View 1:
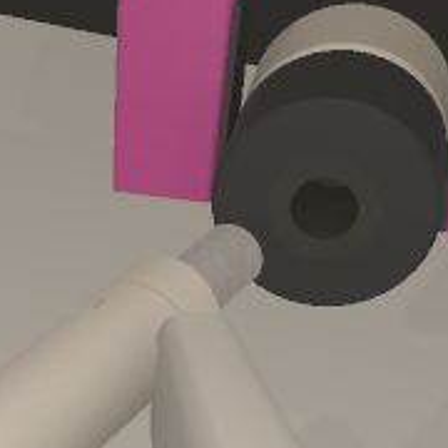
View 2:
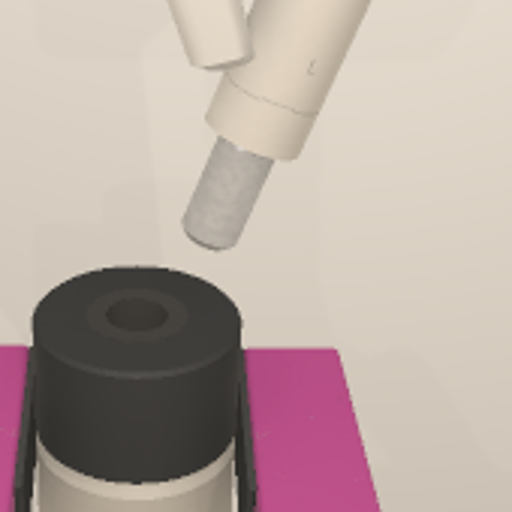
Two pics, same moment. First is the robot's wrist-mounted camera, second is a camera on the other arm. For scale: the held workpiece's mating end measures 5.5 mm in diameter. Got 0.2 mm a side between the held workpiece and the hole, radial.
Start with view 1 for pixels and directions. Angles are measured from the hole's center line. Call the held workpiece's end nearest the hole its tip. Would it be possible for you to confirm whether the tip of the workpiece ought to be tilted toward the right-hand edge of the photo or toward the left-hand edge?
It ought to be tilted toward the left-hand edge.
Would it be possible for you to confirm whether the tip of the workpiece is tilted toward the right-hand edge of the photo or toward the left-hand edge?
It is tilted toward the right-hand edge.
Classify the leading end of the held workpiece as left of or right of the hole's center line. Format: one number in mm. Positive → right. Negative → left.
-6.1
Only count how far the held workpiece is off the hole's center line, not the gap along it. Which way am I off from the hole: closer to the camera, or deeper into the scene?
Deeper into the scene.
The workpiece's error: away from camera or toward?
Away from the camera.
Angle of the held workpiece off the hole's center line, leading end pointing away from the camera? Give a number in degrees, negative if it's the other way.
-5
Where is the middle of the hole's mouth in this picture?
(324, 208)
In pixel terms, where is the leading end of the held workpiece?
(237, 250)
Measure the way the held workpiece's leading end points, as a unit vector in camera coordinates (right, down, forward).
[0.59, -0.50, 0.63]
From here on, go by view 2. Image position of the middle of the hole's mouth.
(137, 315)
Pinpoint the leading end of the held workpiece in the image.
(205, 239)
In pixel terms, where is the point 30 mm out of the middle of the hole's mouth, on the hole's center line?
(140, 6)
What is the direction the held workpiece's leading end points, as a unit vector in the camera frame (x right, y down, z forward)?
[-0.35, 0.85, 0.39]
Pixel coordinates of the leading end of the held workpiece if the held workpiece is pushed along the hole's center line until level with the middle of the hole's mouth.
(203, 310)
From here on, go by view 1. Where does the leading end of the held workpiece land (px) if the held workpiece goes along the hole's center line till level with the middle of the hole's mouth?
(250, 210)
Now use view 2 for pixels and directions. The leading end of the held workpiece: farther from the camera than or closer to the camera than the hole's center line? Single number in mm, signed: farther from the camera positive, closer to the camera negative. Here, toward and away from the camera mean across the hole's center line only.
1.2
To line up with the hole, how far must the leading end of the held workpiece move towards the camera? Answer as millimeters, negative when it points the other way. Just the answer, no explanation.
1.2
